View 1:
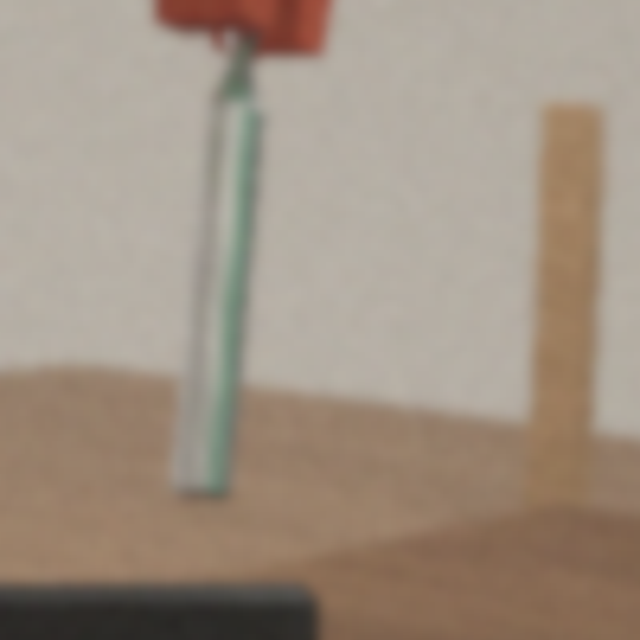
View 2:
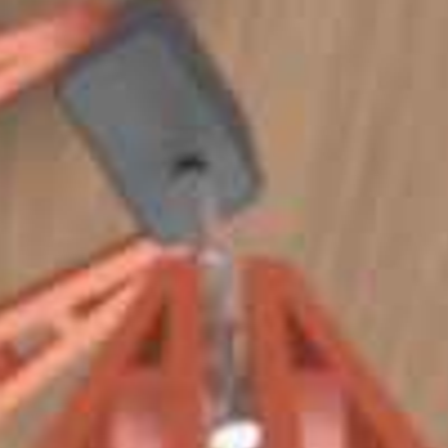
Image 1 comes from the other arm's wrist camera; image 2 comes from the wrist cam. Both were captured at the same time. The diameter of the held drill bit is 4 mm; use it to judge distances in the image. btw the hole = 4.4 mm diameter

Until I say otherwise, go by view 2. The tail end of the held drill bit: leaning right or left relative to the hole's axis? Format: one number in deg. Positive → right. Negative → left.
2
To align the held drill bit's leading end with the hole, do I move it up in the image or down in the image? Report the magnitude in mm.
0.0 mm
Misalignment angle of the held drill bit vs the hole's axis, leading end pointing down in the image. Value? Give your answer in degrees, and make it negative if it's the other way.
-5
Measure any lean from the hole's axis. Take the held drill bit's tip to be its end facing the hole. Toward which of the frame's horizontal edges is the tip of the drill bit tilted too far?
Toward the top edge
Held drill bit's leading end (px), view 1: (200, 497)
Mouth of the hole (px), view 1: (199, 583)
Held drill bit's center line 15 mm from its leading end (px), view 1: (221, 275)
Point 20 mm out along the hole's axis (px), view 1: (199, 285)
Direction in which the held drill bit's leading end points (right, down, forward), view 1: [-0.10, 0.99, -0.04]
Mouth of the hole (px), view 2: (190, 173)
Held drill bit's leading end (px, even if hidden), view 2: (192, 185)
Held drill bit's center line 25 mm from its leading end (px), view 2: (207, 267)
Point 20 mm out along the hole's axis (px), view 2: (193, 218)
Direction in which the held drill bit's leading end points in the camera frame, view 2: [-0.11, -0.26, 0.96]
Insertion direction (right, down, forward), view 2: [-0.07, -0.18, 0.98]
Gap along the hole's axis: 5.7 mm
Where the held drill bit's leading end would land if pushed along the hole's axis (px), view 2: (191, 173)
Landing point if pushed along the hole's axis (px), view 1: (200, 583)
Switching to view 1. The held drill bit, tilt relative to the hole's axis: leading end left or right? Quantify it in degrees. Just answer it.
5° left
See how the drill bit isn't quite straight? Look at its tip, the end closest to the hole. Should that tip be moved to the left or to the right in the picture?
Right
